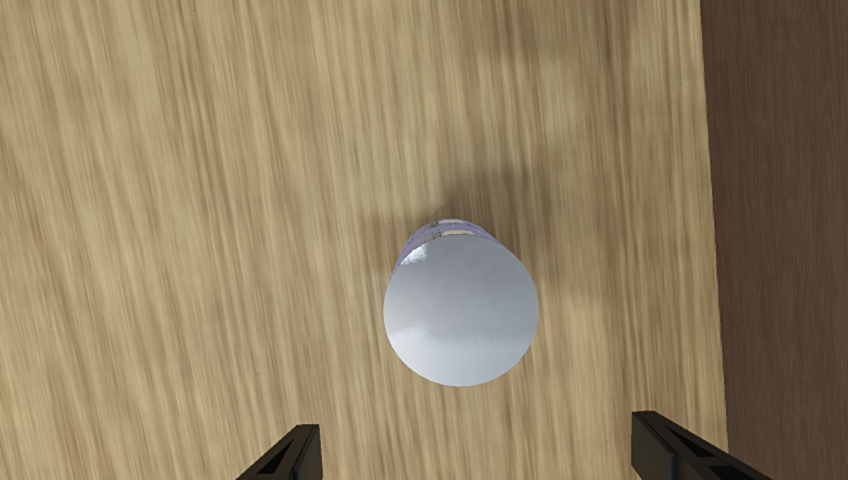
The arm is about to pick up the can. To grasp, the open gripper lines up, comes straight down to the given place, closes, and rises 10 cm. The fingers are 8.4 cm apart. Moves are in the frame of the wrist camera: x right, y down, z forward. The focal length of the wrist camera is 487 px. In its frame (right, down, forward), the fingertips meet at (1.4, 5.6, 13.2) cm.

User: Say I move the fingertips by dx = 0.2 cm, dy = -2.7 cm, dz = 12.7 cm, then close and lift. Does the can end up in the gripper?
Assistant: Yes

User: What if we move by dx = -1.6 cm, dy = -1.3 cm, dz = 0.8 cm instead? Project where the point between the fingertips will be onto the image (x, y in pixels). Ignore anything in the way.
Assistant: (417, 389)

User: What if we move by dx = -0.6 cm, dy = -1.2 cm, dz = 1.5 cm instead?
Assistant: (451, 382)

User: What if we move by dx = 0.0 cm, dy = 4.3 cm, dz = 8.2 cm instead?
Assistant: (455, 464)

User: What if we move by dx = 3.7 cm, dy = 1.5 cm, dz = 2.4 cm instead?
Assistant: (582, 459)

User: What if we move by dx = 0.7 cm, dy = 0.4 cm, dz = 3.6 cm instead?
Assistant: (486, 412)

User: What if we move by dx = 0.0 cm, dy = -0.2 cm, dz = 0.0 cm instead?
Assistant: (474, 435)

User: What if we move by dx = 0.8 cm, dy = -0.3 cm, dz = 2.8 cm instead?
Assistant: (492, 399)
